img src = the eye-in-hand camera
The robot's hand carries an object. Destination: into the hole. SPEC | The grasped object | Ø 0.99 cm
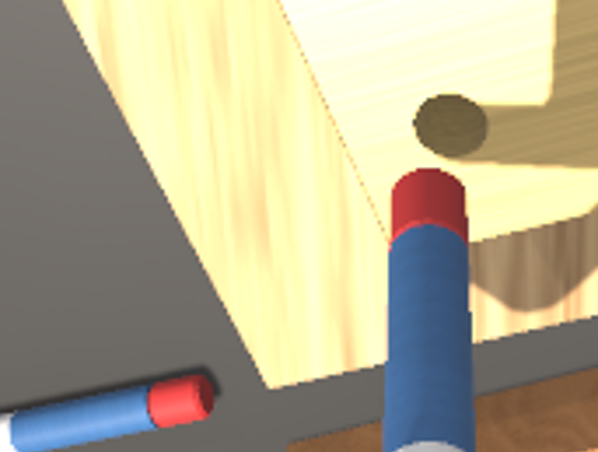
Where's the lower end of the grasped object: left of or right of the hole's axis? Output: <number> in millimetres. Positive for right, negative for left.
-1

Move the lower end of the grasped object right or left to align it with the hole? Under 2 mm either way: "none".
none

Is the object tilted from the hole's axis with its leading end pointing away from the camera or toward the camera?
Toward

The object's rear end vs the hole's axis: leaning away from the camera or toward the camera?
Away

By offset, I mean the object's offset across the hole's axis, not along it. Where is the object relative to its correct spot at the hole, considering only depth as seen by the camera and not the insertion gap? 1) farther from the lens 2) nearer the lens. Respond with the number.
1
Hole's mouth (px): [450, 125]
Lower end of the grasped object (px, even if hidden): [428, 193]
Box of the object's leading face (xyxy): [398, 169, 459, 216]
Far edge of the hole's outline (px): [445, 156]
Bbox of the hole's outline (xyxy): [413, 93, 488, 157]
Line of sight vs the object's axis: 38°
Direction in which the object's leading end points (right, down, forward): [0.00, -0.56, 0.83]
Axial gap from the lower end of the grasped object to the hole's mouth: 13 mm
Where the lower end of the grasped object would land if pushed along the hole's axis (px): [438, 138]
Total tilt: 7°
